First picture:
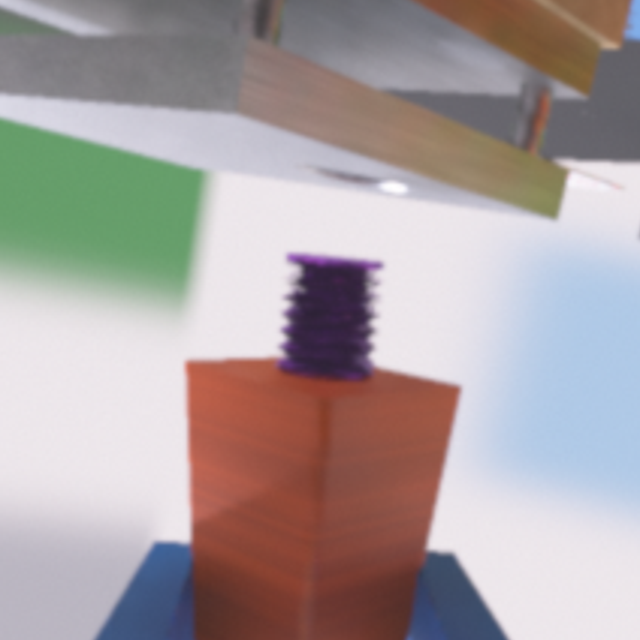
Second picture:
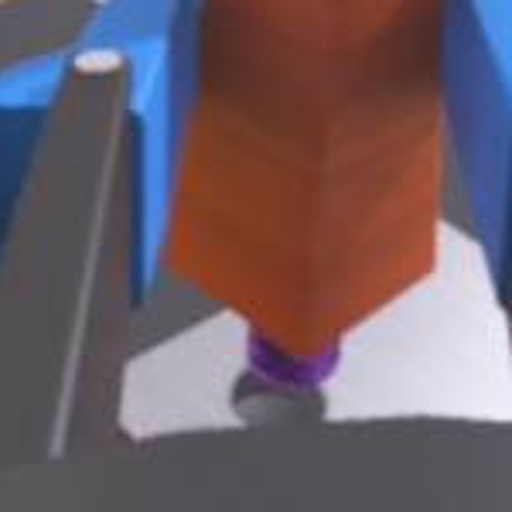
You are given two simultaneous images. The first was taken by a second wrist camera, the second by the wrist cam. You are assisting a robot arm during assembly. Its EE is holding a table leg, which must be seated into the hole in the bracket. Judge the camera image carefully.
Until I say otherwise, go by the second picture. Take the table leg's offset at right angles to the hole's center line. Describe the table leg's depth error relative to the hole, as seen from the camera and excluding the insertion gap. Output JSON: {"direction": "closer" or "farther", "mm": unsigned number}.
{"direction": "closer", "mm": 4.3}

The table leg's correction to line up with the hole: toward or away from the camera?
Away

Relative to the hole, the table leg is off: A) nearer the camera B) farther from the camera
A

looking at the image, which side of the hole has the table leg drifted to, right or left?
right

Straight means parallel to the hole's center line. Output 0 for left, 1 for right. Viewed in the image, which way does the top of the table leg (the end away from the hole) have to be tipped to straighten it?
1

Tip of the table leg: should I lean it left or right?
Left.

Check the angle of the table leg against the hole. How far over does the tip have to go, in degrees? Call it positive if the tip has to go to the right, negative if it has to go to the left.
-6°
